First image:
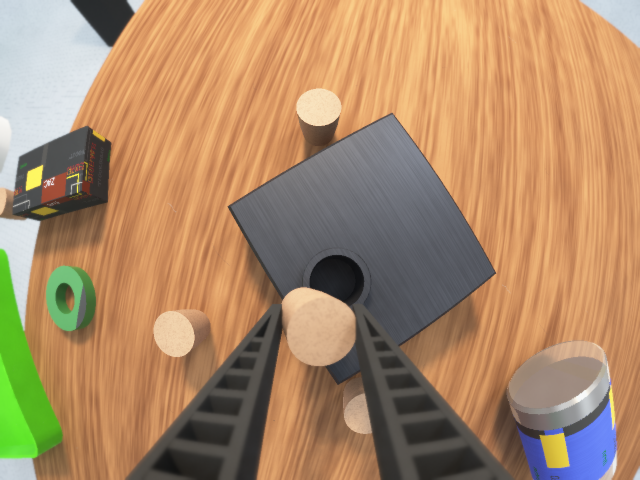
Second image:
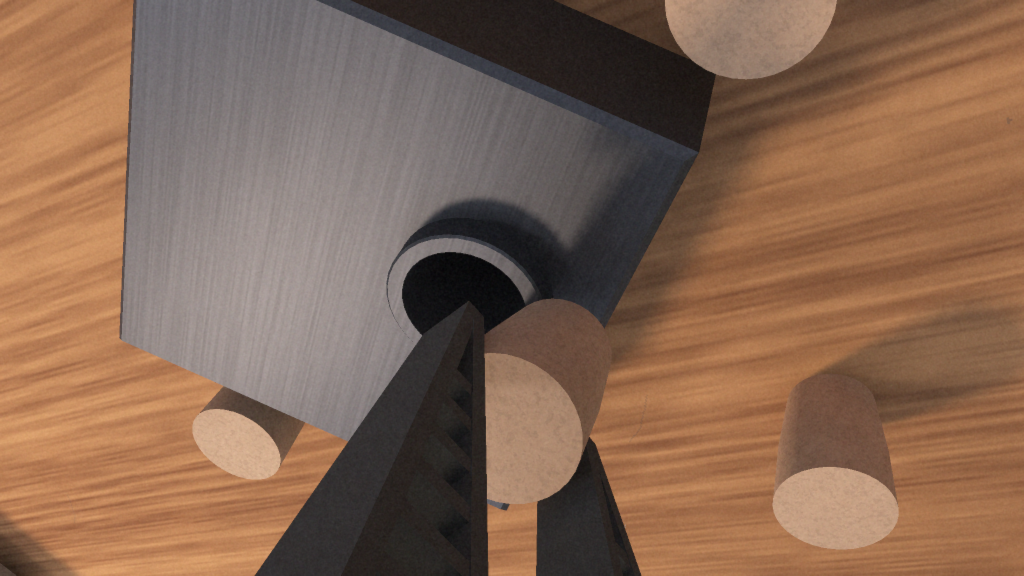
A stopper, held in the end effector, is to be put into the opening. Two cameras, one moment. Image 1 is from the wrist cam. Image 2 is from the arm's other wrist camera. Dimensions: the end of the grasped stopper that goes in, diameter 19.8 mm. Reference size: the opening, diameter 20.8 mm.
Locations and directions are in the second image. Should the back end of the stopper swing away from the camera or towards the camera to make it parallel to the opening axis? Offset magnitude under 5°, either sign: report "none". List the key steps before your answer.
Leading end at (557, 350)
20 mm back along its center line: (519, 405)
If it were straight, that would be at (525, 441)
The difference has a component of 25.9 px towards the camera
At about 5.18 px/mm, that's 25.9 / 5.18 = 5.0 mm
Its back end leans asin(5.0 / 20) = 14° that way, so its leading end points away from the camera
Answer: Away
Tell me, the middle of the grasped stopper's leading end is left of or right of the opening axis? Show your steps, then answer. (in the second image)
Leading end at (557, 350), opening at (463, 307)
Gap along the axis ≈ 2.6 mm
Pushed straight in, it lands at (561, 340)
Its miss has a component of 102.7 px right
Scale that way ≈ 6.36 px/mm
Offset = 102.7 / 6.36 = 16.1 mm
Answer: Right
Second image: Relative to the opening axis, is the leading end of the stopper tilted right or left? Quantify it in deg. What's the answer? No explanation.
Right, 8°
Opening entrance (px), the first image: (337, 282)
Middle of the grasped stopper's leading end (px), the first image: (303, 309)
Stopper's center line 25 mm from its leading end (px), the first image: (320, 330)
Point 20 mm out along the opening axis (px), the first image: (341, 283)
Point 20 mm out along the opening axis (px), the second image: (420, 390)
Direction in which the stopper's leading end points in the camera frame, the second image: [0.30, -0.30, 0.90]
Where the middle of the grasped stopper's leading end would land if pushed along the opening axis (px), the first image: (303, 309)
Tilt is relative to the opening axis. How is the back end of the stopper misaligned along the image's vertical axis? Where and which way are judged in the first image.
Tilted down
